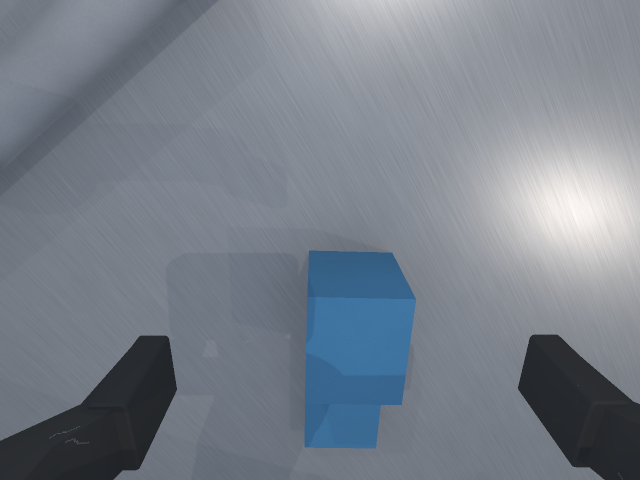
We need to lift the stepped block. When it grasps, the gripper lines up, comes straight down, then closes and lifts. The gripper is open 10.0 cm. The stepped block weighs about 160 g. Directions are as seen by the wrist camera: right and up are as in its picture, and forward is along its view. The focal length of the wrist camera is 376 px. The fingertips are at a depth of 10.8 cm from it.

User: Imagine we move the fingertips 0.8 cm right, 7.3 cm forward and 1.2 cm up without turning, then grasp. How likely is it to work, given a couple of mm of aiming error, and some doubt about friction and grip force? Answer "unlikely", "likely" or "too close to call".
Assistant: likely

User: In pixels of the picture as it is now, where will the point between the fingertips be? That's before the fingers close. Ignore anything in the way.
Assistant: [353, 288]
